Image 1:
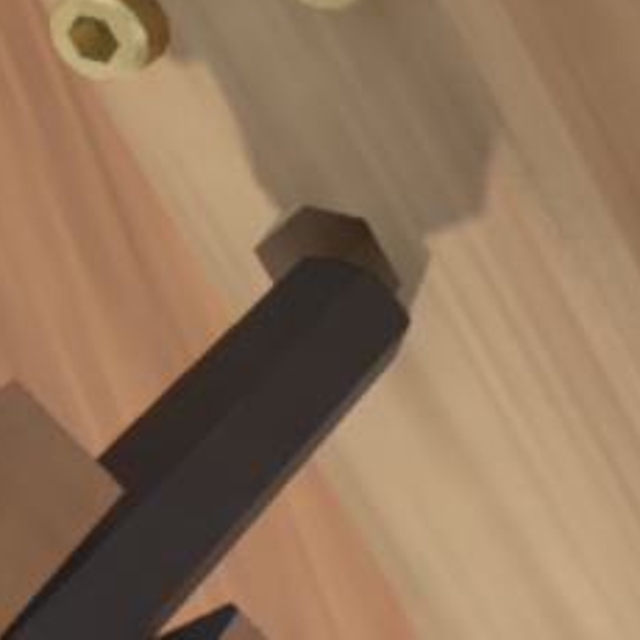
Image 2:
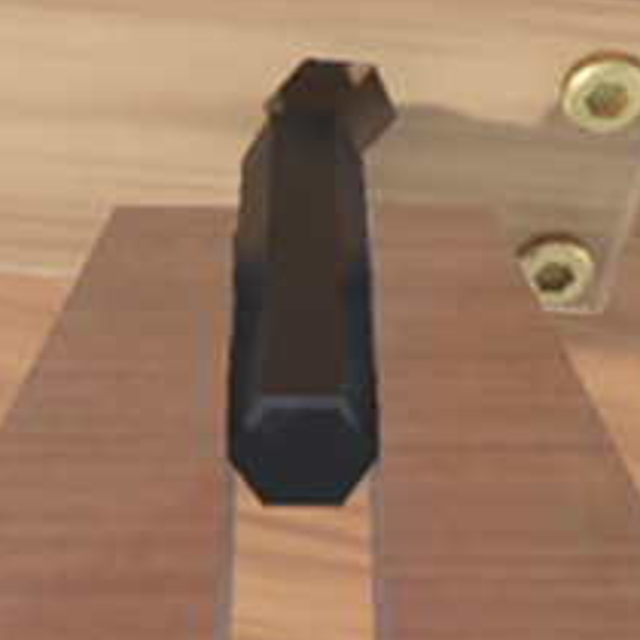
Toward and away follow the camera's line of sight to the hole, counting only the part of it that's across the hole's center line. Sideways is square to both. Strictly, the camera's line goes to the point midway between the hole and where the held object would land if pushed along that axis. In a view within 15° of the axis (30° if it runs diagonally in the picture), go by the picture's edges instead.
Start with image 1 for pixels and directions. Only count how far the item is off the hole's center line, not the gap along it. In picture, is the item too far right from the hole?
Yes
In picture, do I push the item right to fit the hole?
No
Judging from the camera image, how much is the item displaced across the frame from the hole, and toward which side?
2.5 mm toward the right
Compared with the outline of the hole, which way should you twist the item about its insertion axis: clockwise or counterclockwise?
Twist it clockwise.
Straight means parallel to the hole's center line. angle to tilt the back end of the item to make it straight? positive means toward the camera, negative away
+10°
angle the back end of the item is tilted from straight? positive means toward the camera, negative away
-10°
